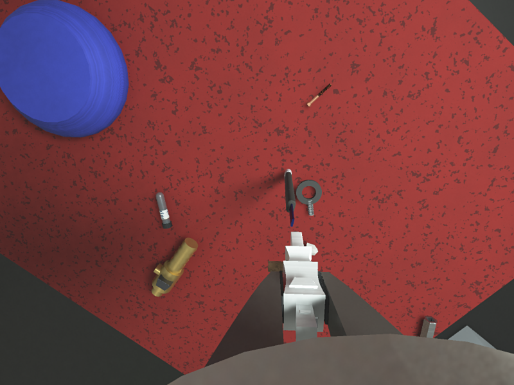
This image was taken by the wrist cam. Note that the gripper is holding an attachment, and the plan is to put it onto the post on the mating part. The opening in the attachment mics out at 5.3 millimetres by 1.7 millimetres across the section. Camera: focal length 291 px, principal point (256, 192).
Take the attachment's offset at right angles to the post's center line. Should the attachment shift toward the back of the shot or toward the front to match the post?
Toward the back
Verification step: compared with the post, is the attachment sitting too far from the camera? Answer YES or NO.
NO
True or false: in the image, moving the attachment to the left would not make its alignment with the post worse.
True
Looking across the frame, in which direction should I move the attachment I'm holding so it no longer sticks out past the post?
To the left.
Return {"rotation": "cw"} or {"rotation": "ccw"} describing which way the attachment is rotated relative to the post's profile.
{"rotation": "ccw"}
